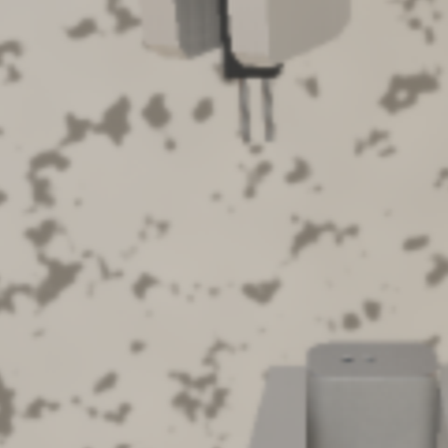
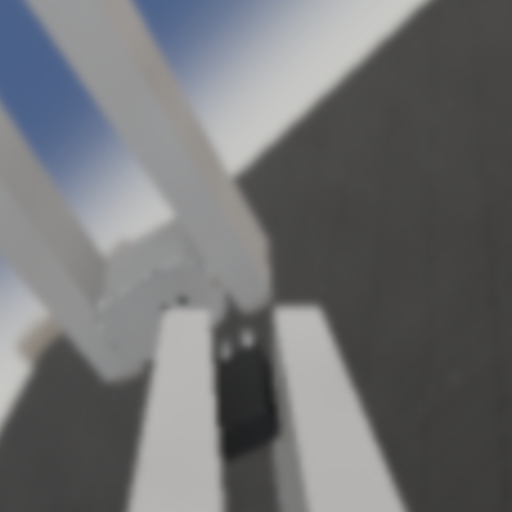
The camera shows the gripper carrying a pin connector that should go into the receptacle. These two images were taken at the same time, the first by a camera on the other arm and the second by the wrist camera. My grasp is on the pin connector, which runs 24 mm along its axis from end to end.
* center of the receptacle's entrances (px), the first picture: [358, 358]
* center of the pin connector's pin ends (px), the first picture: [258, 141]
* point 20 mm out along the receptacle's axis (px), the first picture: [360, 196]
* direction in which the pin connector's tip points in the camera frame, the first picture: [0.06, 0.97, 0.25]
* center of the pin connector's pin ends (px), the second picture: [236, 338]
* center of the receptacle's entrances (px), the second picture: [173, 307]
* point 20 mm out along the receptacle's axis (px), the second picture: [165, 377]
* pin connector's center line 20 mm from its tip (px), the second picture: [244, 418]
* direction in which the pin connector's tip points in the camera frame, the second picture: [0.01, -0.19, 0.98]
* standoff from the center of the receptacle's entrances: 27.3 mm
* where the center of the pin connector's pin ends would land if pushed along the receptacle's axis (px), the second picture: [238, 245]
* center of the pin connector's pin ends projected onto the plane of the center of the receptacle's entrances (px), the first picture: [261, 369]
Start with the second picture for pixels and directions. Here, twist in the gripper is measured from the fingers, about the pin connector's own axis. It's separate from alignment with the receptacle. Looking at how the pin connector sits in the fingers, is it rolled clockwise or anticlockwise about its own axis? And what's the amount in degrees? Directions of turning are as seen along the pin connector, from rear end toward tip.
Hard to tell from this view: somewhere between 5.0 degrees anticlockwise and 45.0 degrees anticlockwise. A closer look or another angle would help.
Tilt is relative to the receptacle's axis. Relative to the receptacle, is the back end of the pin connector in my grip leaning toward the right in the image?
Yes
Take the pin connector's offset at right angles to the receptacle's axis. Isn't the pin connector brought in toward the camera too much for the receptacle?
Yes
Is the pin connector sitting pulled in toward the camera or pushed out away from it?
Pulled in toward the camera, 8.8 mm.
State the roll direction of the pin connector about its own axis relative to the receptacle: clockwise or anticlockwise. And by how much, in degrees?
Can't tell exactly from this view: somewhere between 34.0 degrees clockwise and 6.0 degrees anticlockwise. I'd look again from closer, or from another side.
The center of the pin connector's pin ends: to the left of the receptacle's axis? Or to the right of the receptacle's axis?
right
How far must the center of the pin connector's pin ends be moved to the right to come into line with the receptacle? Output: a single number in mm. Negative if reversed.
-7.5
